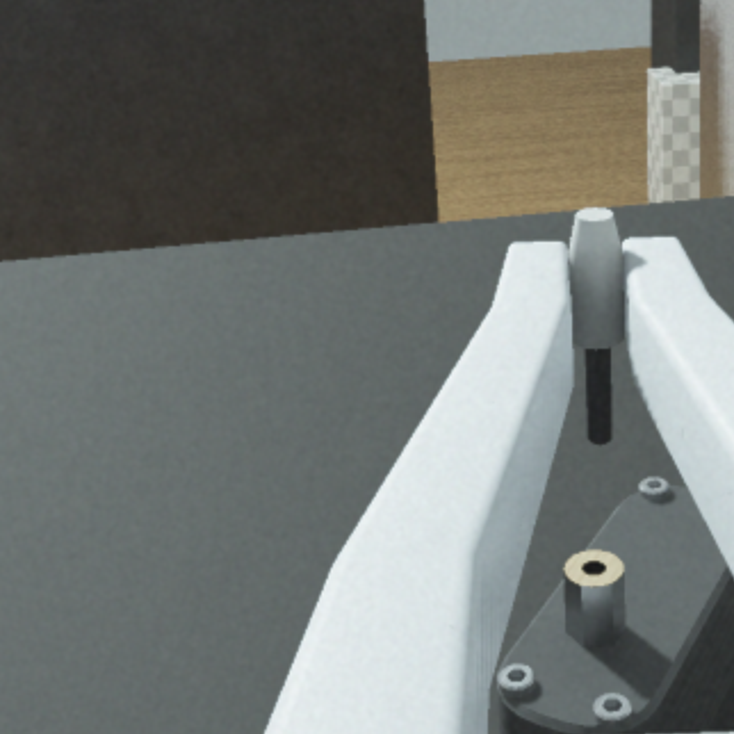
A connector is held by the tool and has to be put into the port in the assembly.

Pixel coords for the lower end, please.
(599, 440)
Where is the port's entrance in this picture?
(594, 568)
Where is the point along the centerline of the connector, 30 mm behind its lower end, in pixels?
(595, 264)
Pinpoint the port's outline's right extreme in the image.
(606, 568)
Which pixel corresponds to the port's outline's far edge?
(593, 560)
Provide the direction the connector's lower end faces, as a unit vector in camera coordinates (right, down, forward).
[0.03, 0.95, 0.32]
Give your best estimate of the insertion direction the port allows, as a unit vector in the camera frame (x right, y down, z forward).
[0.03, 0.95, 0.32]
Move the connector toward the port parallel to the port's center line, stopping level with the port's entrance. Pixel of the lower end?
(603, 588)
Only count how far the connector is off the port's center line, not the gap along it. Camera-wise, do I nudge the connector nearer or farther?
farther
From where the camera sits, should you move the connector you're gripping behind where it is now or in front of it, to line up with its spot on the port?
Behind
